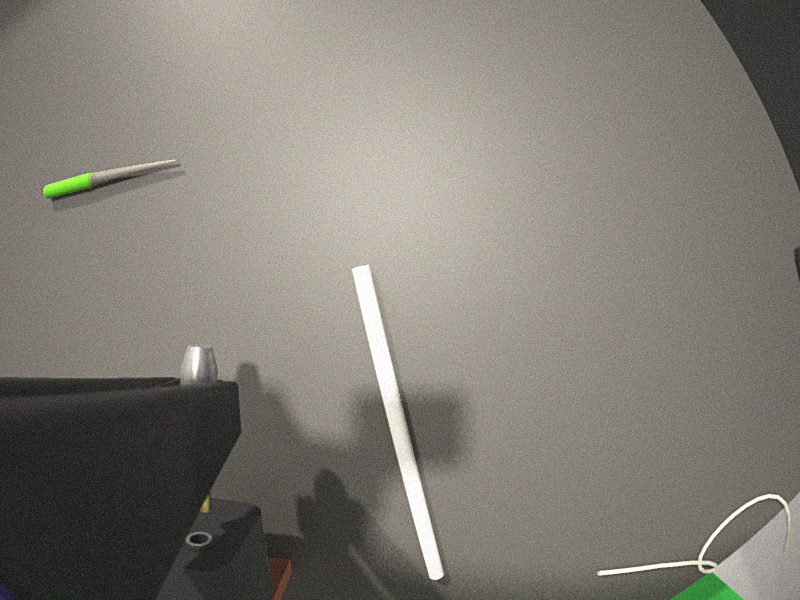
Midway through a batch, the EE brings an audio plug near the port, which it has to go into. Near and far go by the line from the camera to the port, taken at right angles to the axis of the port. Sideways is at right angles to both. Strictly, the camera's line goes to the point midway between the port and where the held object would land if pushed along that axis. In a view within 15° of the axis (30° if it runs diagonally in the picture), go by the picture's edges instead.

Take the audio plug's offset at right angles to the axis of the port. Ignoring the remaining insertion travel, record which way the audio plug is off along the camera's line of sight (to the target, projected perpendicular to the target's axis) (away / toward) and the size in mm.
Away, 5.4 mm

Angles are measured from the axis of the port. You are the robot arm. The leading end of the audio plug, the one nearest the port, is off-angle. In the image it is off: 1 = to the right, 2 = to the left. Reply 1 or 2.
2

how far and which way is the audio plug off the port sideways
3.2 mm right

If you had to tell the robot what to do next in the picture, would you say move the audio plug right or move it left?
I'd say move it left.

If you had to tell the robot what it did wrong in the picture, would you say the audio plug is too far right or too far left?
I'd say it's too far right.
